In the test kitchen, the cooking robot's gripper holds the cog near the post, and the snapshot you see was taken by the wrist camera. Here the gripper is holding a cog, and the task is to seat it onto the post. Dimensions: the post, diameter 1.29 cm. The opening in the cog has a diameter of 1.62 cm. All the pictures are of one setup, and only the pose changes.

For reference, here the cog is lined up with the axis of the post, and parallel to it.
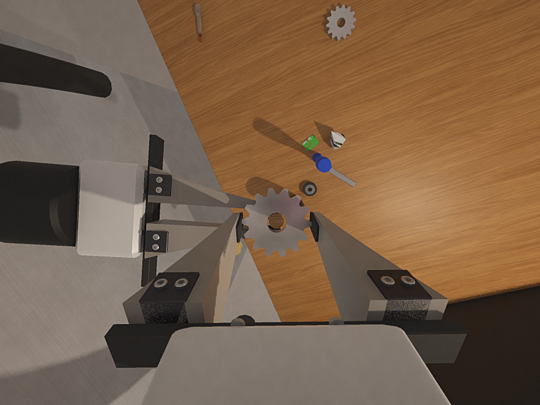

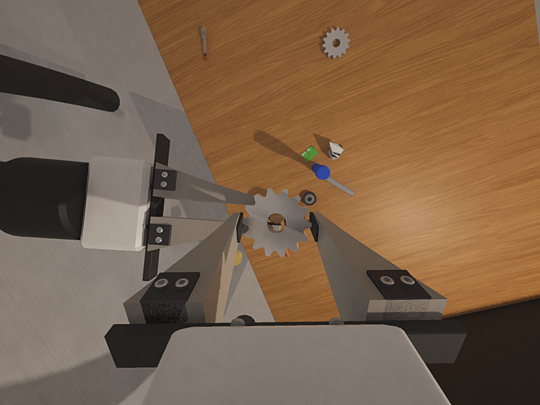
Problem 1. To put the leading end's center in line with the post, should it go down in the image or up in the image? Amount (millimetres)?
Up, 4 mm
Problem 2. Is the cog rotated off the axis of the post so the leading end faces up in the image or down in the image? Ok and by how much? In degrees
Up, 7°
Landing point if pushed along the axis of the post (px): (277,221)
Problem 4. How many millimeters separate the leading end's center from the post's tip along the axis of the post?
Unclear when looking along the axis: roughly 0 to 13 mm. A side view would settle it.

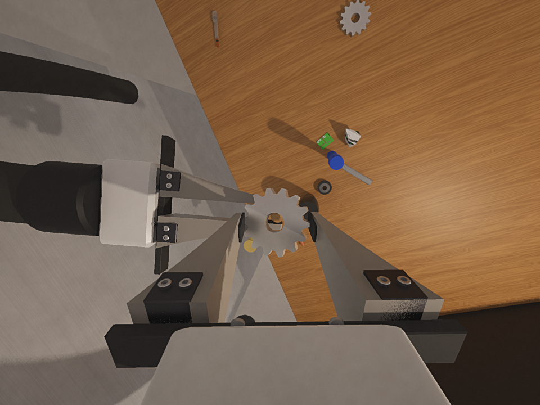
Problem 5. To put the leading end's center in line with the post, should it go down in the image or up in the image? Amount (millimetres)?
Up, 4 mm
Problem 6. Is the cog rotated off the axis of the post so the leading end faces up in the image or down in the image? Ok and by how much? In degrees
0°
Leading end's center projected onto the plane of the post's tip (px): (277,220)
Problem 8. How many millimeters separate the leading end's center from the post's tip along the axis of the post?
Unclear when looking along the axis: roughly 0 to 16 mm. A side view would settle it.

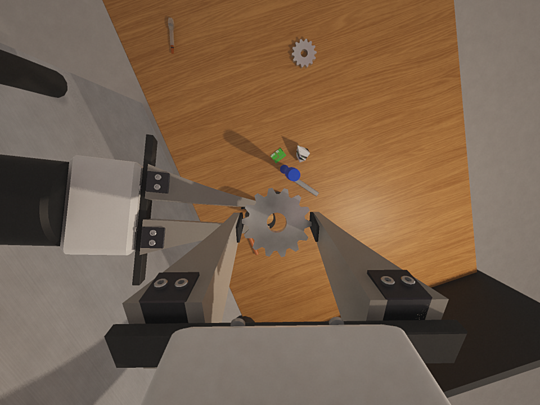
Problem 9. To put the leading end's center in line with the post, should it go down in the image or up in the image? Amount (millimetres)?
Up, 3 mm
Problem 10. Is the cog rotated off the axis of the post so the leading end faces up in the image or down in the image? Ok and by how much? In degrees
Up, 4°
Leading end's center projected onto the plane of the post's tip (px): (270,220)
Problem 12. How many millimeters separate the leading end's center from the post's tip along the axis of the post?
Unclear when looking along the axis: roughly 9 to 31 mm. A side view would settle it.

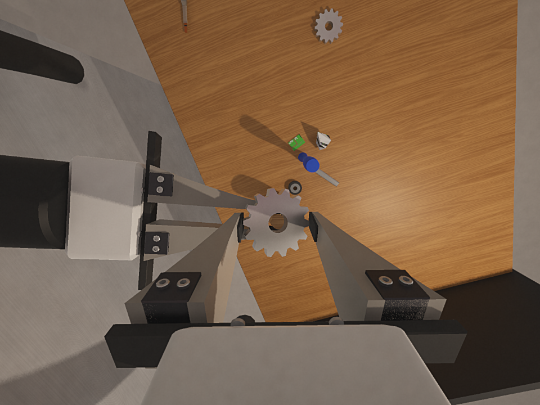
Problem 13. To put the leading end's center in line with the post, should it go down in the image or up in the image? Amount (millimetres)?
Down, 1 mm
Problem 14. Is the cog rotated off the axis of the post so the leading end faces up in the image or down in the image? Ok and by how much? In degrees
Up, 1°
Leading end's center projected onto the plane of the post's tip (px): (274,220)
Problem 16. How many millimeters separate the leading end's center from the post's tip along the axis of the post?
Unclear when looking along the axis: roughly 0 to 11 mm. A side view would settle it.

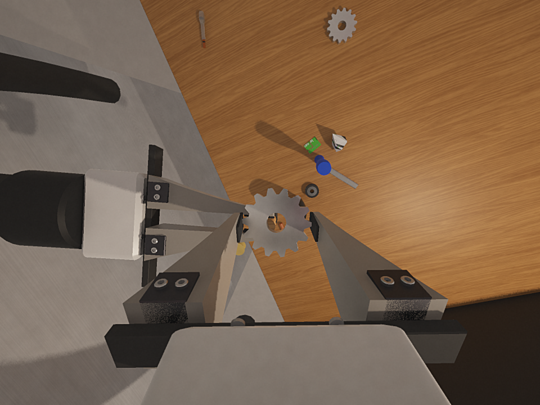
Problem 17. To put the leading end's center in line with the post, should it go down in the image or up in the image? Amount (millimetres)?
Down, 5 mm
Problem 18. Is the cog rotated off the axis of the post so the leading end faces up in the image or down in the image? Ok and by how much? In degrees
0°
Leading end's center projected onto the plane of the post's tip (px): (276,220)
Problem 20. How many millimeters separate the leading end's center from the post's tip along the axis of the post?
Unclear when looking along the axis: roughly 0 to 16 mm. A side view would settle it.
